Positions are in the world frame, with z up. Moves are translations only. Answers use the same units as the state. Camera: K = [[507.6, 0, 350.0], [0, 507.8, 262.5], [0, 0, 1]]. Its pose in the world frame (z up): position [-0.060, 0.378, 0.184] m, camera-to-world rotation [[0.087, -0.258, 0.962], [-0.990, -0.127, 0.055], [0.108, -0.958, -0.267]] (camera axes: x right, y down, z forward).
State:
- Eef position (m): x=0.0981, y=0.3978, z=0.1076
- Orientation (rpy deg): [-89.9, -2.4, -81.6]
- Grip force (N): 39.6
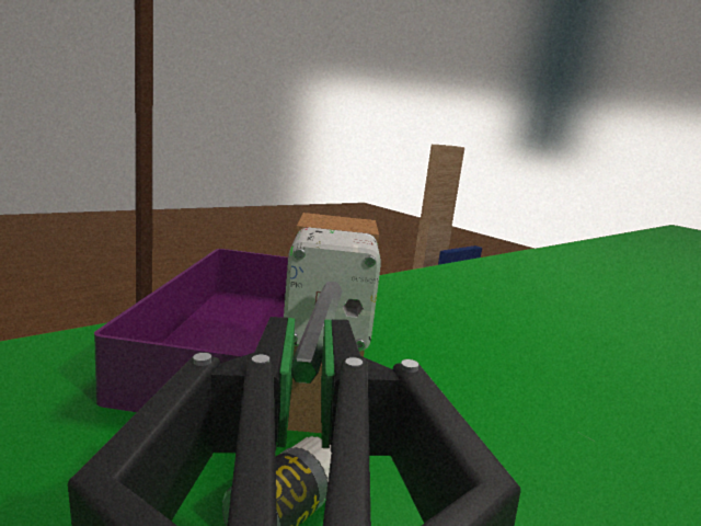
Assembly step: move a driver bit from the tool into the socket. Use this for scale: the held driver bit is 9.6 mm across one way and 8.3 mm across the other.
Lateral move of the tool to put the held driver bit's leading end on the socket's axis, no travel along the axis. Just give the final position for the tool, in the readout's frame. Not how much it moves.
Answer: x=0.0991, y=0.3867, z=0.0963
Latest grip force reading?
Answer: 39.6 N
